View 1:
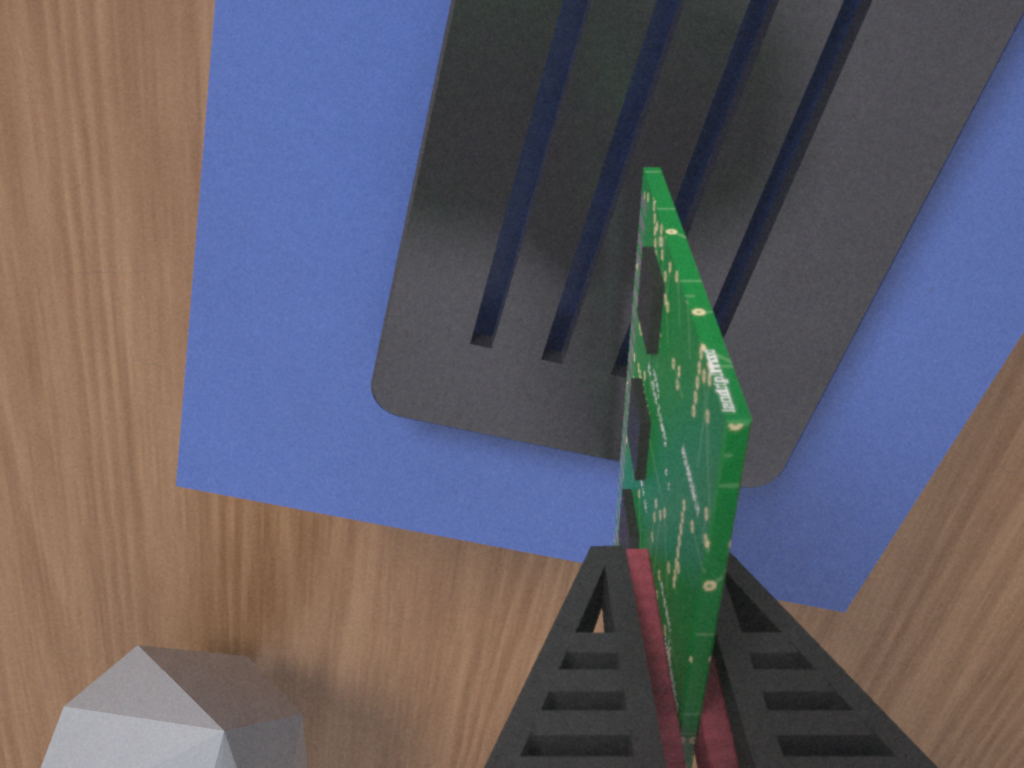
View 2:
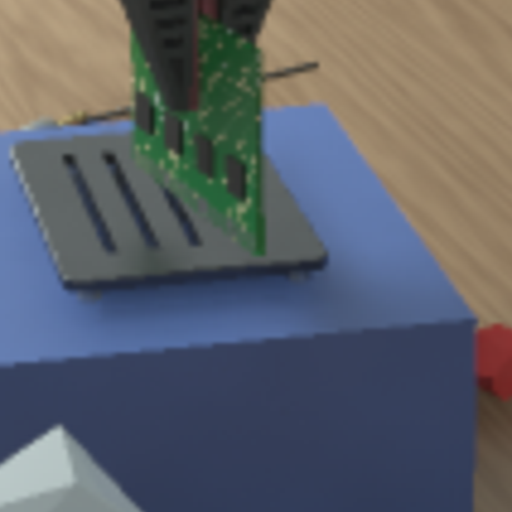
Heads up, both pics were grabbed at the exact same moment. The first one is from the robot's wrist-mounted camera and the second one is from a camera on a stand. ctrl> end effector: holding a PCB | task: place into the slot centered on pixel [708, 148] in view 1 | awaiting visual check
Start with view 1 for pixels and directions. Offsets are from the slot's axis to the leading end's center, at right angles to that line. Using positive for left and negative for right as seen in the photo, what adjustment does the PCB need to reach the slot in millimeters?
-15.8 mm
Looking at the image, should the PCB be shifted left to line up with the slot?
No
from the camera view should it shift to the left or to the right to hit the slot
to the right
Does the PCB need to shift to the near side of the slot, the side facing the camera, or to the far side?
near
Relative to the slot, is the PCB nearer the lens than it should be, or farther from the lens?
Farther
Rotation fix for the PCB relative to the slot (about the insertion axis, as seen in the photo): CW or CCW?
CW
